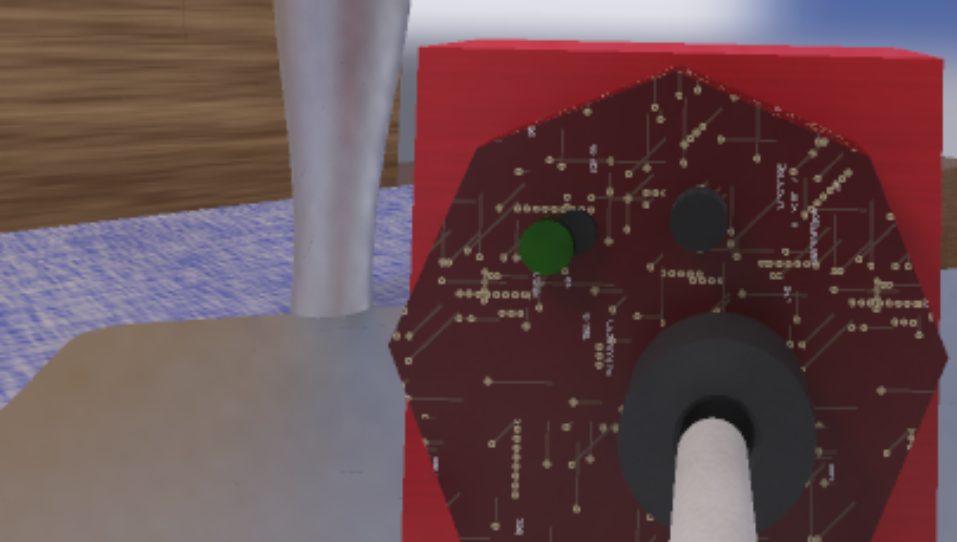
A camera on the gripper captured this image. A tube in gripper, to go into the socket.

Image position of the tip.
(712, 454)

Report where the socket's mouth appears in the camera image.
(717, 439)

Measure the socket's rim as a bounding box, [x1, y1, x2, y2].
[679, 401, 755, 478]

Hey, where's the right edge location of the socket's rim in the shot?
(755, 441)

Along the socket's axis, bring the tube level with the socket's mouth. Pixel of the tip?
(713, 433)

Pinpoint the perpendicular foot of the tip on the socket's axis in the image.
(716, 461)

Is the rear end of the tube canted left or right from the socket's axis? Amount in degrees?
Right, 1°

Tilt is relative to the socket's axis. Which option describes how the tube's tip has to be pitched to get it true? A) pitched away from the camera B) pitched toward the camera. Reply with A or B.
B

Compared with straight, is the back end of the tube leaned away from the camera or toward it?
Toward the camera

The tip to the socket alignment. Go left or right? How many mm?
Right, 0.5 mm

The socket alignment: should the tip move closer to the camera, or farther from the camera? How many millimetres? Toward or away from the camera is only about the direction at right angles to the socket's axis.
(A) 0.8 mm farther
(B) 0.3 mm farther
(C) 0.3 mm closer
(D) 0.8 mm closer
A
